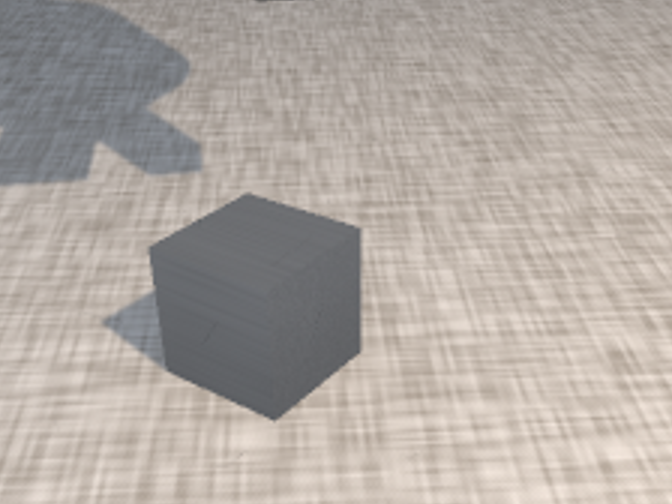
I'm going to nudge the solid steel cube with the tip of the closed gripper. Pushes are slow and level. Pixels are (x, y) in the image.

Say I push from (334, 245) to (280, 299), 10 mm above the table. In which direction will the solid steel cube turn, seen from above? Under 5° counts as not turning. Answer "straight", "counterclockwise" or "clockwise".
straight
